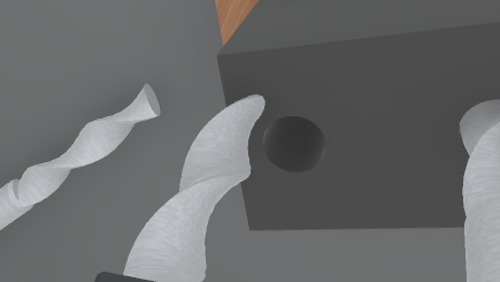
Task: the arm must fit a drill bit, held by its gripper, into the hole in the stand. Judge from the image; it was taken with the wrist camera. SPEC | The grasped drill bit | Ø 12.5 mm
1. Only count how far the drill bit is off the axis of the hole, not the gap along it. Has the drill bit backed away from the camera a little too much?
No

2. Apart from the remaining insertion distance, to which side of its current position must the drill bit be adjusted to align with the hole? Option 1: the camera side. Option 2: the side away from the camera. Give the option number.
2

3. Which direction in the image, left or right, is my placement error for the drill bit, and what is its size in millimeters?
Left, 11.9 mm

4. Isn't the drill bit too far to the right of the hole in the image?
No

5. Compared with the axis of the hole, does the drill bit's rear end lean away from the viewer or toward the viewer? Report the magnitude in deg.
5.7 degrees away

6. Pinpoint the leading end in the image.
x=243, y=115

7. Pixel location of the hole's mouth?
x=293, y=144

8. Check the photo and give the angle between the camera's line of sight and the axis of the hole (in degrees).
26.1

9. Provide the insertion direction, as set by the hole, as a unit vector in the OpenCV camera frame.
[0.38, -0.41, 0.83]

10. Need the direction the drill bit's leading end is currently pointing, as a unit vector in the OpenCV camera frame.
[0.40, -0.49, 0.78]

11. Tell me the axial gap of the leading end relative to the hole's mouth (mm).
1.7

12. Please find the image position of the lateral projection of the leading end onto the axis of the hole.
x=292, y=147

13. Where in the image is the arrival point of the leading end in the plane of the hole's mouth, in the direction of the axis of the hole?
x=245, y=112
